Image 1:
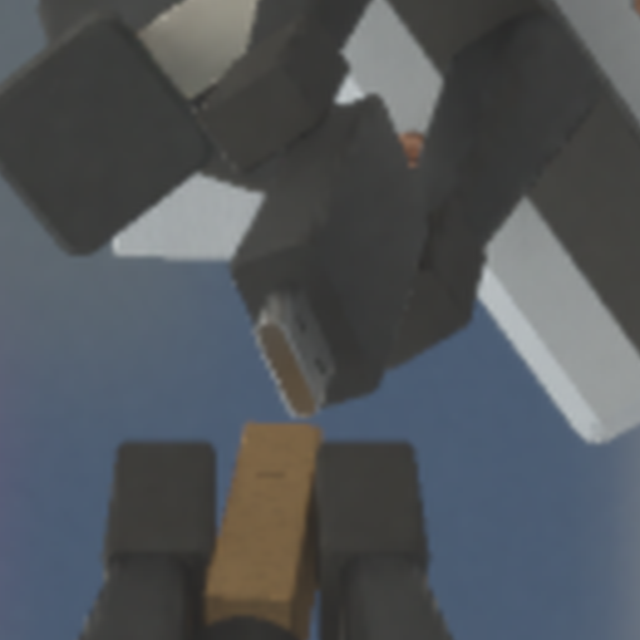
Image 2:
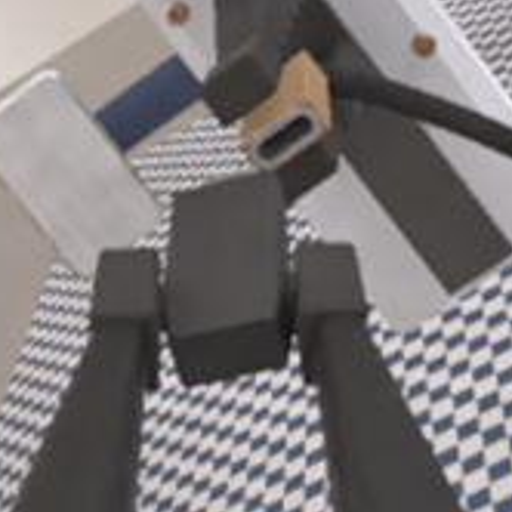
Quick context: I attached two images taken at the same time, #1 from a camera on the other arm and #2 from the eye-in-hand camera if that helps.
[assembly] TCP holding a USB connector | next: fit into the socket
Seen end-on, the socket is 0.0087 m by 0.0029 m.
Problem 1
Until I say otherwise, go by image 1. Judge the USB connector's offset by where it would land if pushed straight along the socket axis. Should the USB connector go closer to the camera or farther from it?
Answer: Farther

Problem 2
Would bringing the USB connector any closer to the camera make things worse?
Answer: Yes

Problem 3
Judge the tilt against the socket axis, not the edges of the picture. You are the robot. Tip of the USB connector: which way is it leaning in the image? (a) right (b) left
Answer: b

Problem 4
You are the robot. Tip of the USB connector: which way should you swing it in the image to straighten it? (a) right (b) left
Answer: a

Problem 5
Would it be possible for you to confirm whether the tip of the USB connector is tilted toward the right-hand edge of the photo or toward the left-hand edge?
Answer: It is tilted toward the left-hand edge.

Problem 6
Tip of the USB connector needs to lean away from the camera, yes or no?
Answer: No

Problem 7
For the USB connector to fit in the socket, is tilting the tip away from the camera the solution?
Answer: No

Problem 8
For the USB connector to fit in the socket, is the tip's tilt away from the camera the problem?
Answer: Yes
